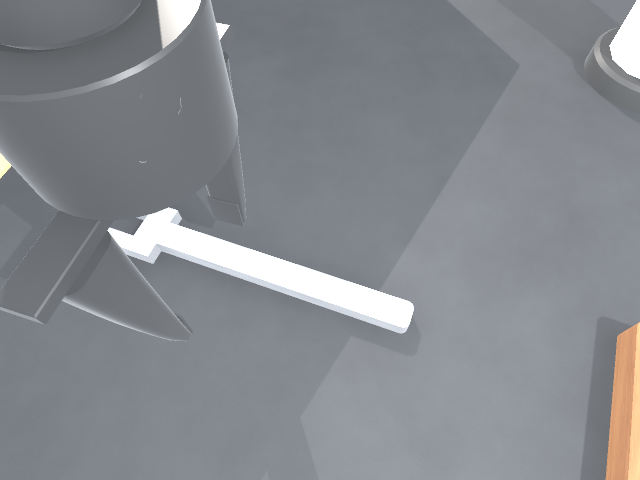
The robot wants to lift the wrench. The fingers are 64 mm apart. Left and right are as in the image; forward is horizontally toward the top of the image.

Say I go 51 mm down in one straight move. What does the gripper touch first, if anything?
The wrench
